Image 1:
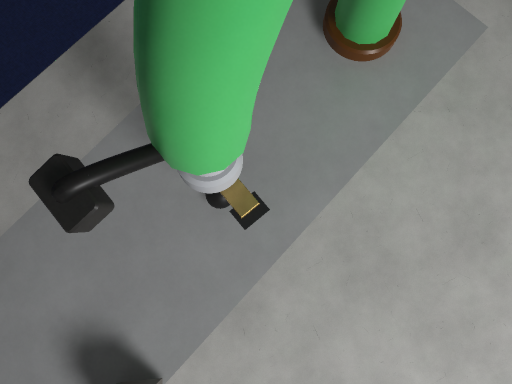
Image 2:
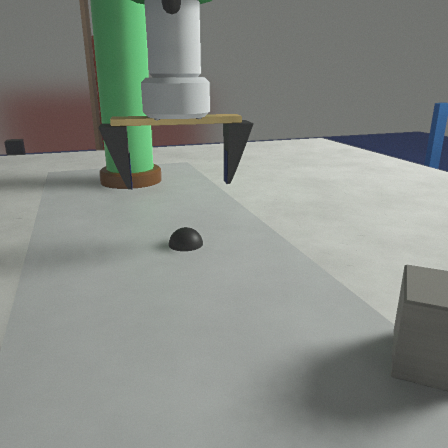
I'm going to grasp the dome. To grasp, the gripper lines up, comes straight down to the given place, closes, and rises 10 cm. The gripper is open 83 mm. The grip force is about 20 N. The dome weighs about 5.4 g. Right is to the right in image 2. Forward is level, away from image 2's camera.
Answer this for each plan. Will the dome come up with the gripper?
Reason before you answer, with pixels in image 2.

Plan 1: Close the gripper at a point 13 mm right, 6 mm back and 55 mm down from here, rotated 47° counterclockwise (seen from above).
Open fingertips: (166, 260) and (219, 230)
Their height above the table: 3 mm
Way in: clear.
The fingers overlap it by 13 mm from their tips.
Width at the pads: 30 mm
Once gripped, the pads press on it about 20° from head-on.
Weight: about 5.4 g
Center of mass: (185, 238), 10 mm horizontally from the middle of where it's gripped
The pads can hold that.
Answer: Yes.
